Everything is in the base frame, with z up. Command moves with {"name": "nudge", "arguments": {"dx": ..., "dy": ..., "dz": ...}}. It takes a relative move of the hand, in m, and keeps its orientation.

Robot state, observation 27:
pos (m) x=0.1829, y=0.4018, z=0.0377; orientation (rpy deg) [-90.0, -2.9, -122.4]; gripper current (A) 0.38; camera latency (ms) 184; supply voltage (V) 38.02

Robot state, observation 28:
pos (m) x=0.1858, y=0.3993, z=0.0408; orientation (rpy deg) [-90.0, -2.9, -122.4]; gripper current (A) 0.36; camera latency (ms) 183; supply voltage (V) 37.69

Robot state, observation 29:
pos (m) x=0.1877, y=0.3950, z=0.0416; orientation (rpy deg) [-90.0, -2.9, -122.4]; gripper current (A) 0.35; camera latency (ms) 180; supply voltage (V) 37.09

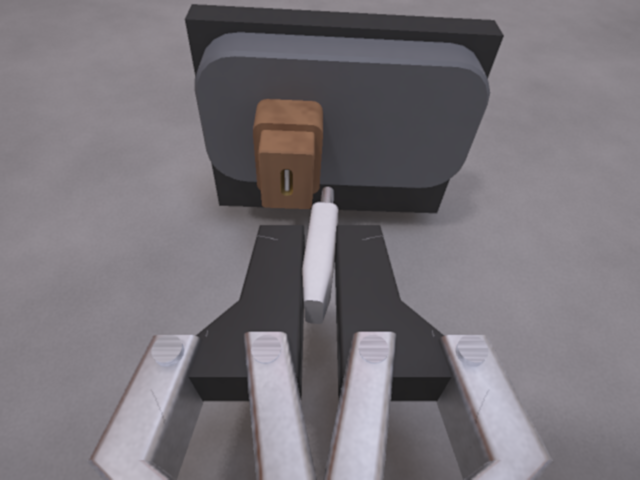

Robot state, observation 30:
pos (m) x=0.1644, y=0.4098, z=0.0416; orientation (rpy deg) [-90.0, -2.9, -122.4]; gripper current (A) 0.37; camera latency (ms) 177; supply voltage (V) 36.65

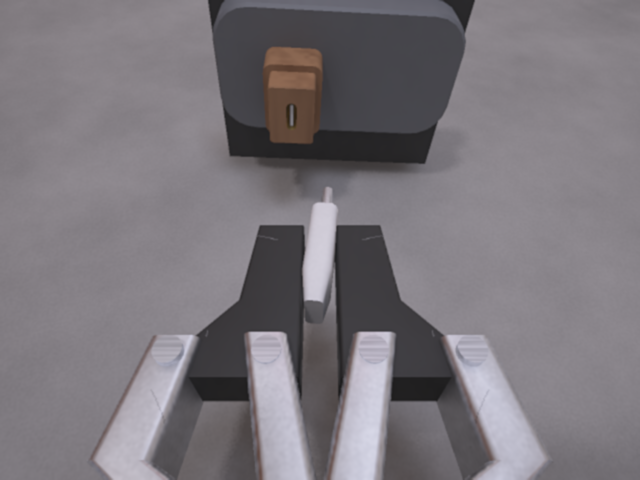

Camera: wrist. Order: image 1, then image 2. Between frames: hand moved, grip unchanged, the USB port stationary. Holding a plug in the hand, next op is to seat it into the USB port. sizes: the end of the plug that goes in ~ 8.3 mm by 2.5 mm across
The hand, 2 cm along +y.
{"name": "nudge", "arguments": {"dx": 0.0000, "dy": 0.0200, "dz": 0.0000}}
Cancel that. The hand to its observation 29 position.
{"name": "nudge", "arguments": {"dx": 0.0233, "dy": -0.0148, "dz": 0.0000}}
